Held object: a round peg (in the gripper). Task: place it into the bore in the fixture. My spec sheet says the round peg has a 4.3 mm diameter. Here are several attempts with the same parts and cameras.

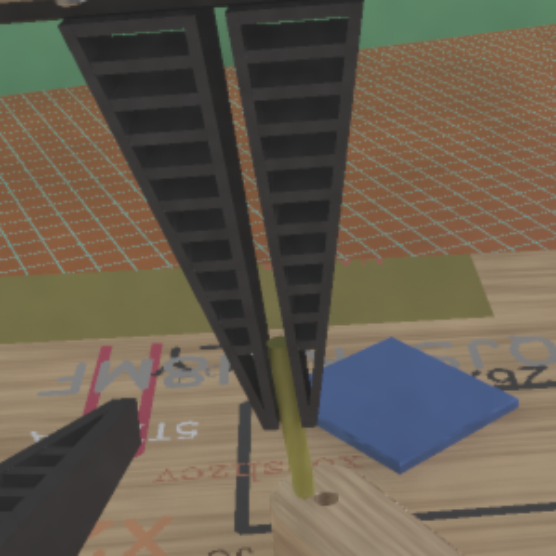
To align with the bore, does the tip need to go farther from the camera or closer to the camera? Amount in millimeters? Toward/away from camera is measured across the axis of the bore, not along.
Farther, 0.3 mm

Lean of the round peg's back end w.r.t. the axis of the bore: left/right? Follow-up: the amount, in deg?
Left, 4.7°
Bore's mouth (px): [326, 498]
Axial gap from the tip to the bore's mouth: 1.0 mm

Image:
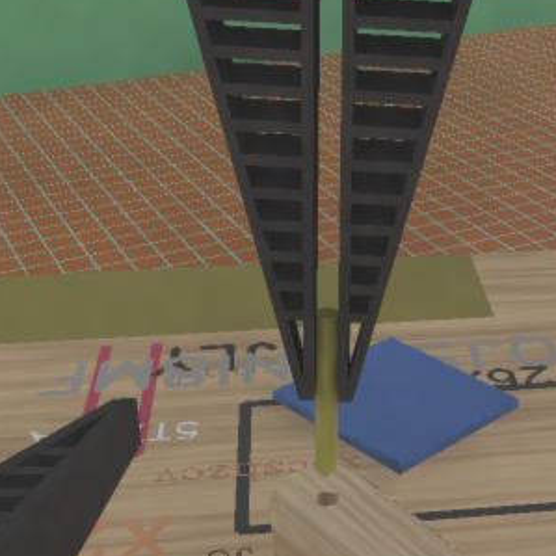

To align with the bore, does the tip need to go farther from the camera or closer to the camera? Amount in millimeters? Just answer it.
Closer, 1.8 mm

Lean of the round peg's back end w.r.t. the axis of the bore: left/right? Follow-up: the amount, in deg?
Right, 3.2°
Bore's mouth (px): [326, 498]
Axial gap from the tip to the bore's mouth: 4.7 mm

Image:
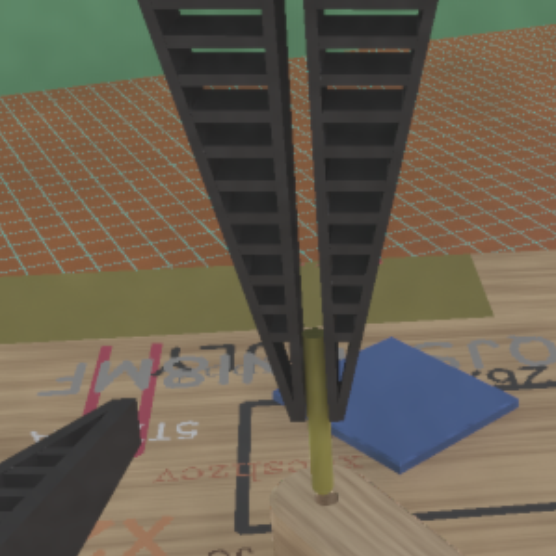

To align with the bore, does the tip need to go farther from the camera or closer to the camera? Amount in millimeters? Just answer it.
Farther, 0.9 mm

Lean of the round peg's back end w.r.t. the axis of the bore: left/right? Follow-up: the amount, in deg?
0.0°
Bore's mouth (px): [326, 498]
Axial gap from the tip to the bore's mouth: 2.0 mm

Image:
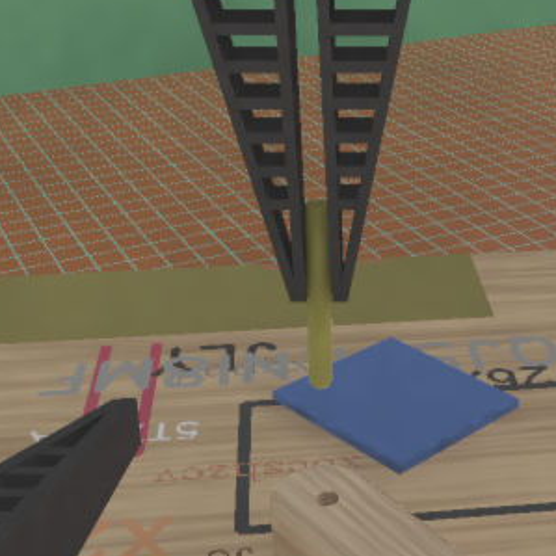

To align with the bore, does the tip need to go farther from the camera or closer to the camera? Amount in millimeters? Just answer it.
0.0 mm

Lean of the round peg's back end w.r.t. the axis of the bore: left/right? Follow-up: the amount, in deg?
Right, 2.2°
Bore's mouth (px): [326, 498]
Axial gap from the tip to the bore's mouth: 25.8 mm

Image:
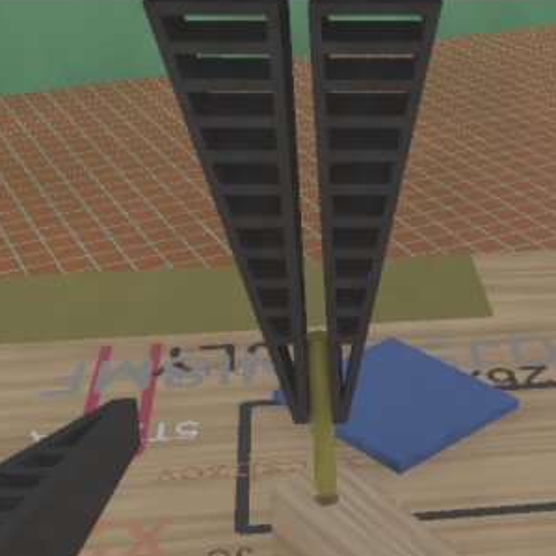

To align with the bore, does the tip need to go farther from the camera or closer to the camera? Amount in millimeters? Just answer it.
0.0 mm

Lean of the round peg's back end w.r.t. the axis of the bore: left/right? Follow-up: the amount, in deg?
0.0°
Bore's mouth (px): [326, 498]
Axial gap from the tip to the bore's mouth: 0.9 mm
